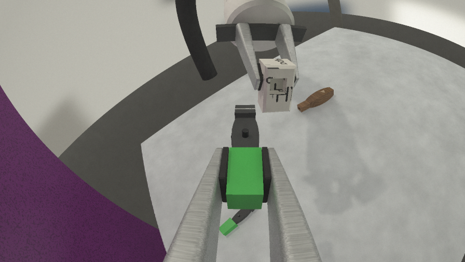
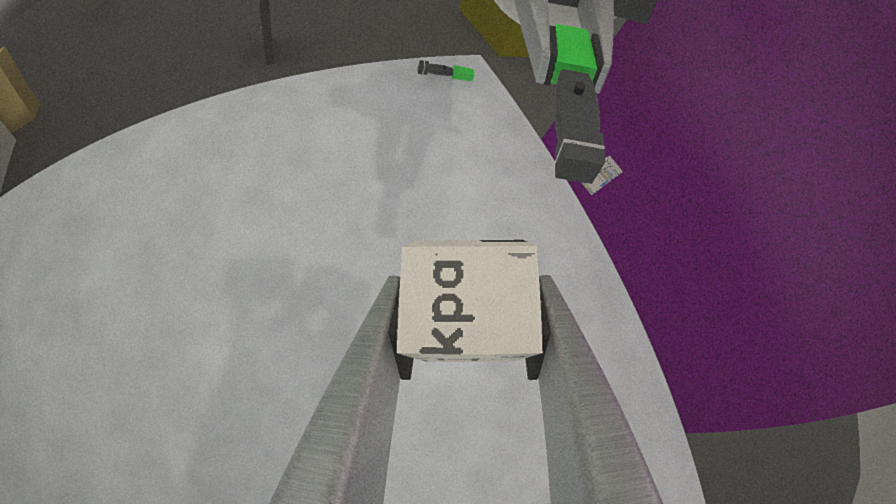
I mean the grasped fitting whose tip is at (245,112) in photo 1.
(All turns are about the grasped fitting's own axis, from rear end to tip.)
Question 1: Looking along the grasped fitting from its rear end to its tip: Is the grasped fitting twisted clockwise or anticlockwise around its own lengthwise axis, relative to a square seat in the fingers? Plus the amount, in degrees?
0 degrees
